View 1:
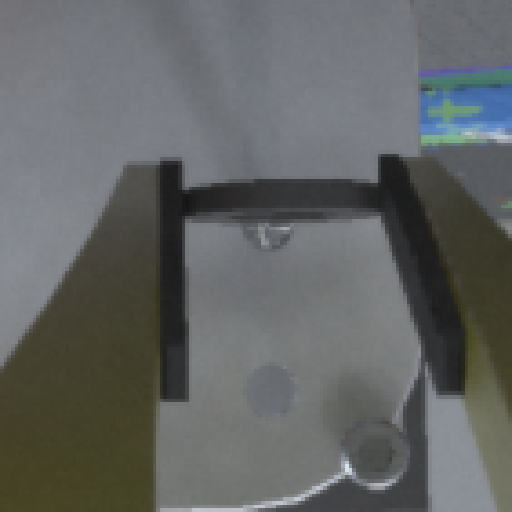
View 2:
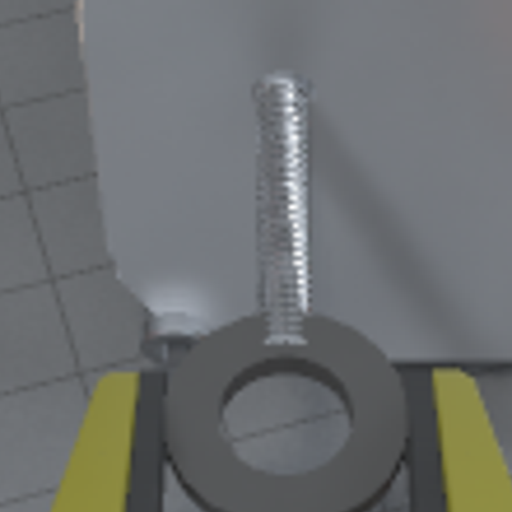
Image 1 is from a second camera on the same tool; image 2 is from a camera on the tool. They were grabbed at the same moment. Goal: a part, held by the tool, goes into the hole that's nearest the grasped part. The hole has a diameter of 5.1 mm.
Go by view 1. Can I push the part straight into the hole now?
Yes. It's lined up and straight, so slide it straight in.

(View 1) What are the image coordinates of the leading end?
[268, 227]

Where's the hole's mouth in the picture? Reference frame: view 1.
[267, 224]

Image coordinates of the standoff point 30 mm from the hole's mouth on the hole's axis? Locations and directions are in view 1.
[283, 204]

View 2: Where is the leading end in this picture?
[282, 93]

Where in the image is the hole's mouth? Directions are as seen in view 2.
[283, 93]

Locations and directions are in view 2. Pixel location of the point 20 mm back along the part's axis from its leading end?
[284, 310]

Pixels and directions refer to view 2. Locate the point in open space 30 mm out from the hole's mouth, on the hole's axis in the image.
[284, 429]

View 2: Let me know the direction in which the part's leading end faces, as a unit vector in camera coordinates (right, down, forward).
[-0.01, -0.82, 0.58]

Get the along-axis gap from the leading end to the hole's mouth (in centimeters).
0.0

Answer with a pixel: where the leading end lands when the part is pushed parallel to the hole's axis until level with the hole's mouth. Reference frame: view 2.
[282, 91]

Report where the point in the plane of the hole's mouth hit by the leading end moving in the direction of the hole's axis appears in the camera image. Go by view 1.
[268, 227]

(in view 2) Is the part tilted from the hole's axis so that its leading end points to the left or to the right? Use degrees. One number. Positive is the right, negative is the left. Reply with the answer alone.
0
